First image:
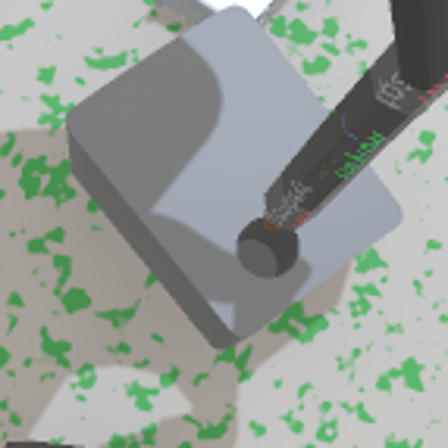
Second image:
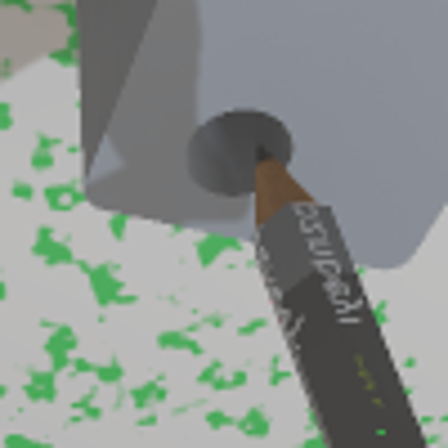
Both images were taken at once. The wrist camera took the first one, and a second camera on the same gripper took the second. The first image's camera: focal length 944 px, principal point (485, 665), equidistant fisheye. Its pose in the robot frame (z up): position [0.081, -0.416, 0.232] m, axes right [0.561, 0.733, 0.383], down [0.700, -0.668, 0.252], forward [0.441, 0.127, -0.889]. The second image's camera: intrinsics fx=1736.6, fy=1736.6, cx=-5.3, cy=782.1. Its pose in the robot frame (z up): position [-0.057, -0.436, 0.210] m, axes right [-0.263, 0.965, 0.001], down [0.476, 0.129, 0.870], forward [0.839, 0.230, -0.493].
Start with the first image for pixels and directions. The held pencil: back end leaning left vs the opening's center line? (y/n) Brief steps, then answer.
Leading end at (267, 231)
50 mm back along its center line: (360, 127)
If it were straight, that would be at (324, 170)
The difference has a component of 37.7 px right
At about 6.52 px/mm, that's 37.7 / 6.52 = 5.8 mm
Its back end leans asin(5.8 / 50) = 7° that way, so its leading end points left
Answer: no
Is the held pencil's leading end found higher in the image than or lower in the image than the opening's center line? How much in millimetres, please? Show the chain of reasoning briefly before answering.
Leading end at (267, 231), opening at (268, 247)
Gap along the axis ≈ 1.7 mm
Pushed straight in, it lands at (265, 232)
Its miss has a component of 14.3 px up in the image
Scale that way ≈ 4.77 px/mm
Offset = 14.3 / 4.77 = 3.0 mm
Answer: higher, 3.0 mm
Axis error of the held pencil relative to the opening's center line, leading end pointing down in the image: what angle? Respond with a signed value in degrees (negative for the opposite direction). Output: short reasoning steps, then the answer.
Leading end at (267, 231)
50 mm back along its center line: (360, 127)
If it were straight, that would be at (324, 170)
The difference has a component of 45.9 px up in the image
At about 6.12 px/mm, that's 45.9 / 6.12 = 7.5 mm
Its back end leans asin(7.5 / 50) = 9° that way, so its leading end points down in the image
Answer: 9
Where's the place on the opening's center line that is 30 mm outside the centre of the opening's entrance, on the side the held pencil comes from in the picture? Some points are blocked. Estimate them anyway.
(298, 217)
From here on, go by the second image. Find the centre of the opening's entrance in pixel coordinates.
(238, 154)
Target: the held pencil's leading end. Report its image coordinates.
(259, 148)
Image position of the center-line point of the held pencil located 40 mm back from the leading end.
(357, 402)
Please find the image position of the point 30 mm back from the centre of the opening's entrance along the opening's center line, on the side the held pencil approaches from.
(257, 340)
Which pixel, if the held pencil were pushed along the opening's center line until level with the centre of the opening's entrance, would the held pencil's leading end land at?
(258, 138)
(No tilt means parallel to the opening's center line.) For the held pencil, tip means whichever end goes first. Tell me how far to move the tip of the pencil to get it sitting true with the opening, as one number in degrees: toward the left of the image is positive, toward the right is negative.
-11°
